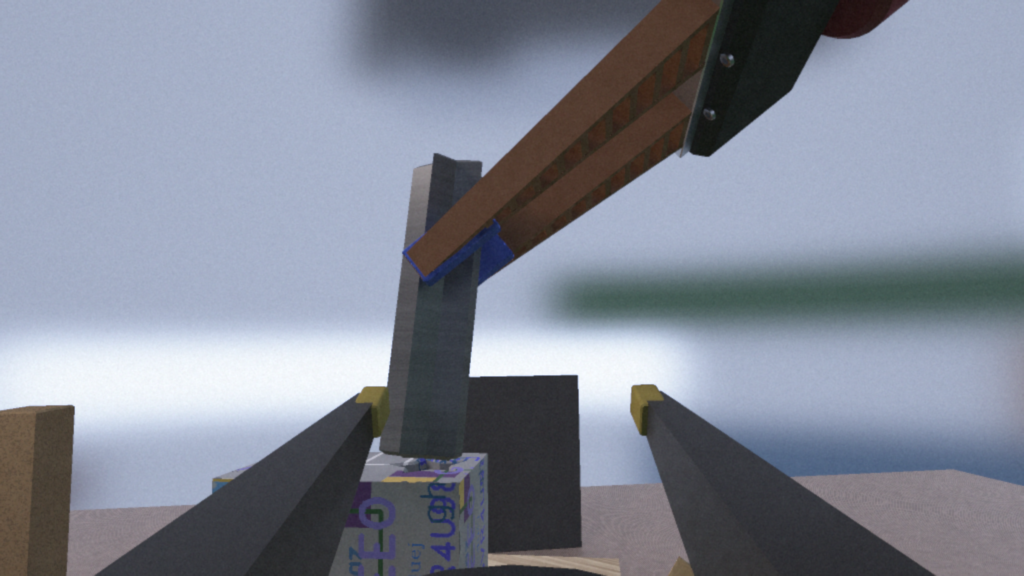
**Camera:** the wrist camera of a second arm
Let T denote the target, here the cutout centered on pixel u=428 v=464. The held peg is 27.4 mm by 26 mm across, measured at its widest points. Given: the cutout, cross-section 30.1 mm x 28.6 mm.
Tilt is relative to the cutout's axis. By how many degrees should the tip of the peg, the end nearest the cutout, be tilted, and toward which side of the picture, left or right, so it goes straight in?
6° to the right
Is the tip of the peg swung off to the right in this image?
No.
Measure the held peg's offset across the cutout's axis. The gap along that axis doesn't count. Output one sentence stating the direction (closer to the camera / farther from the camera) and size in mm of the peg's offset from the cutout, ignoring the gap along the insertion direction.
The peg is 52.9 mm closer to the camera.
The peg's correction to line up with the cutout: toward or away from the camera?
Away
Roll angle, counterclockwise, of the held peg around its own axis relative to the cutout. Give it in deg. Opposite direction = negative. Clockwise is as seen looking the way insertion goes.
+4
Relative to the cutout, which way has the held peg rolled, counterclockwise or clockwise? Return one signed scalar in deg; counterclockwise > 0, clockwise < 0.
+4
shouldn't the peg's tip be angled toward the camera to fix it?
no
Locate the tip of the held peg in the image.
(422, 457)
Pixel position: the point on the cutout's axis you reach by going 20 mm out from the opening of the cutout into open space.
(428, 414)
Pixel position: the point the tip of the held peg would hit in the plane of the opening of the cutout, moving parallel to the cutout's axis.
(422, 497)
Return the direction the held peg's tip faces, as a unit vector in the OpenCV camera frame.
[-0.08, 0.97, -0.23]
